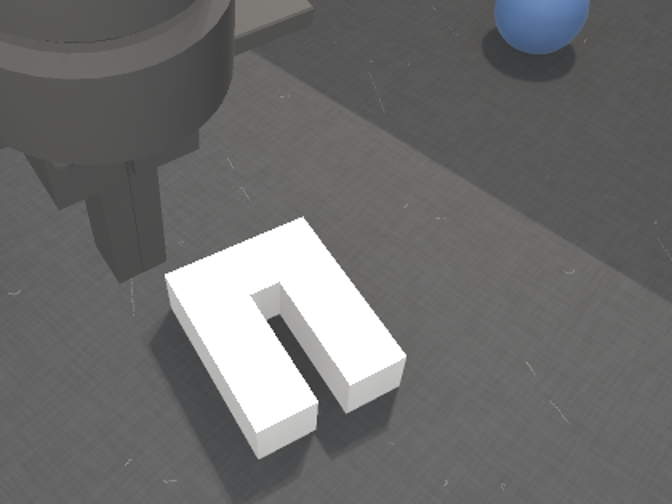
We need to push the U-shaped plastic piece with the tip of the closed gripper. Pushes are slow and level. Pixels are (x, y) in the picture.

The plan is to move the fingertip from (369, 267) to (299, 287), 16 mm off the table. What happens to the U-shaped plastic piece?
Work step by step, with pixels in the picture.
In the picture, it goes mostly left.
The center of mass is at (279, 326).
The push's line passes above the center of mass.
Pushing left, above the center of mass, turns it counterclockwise.
Answer: It slides, and turns counterclockwise by about 10° (seen from above).
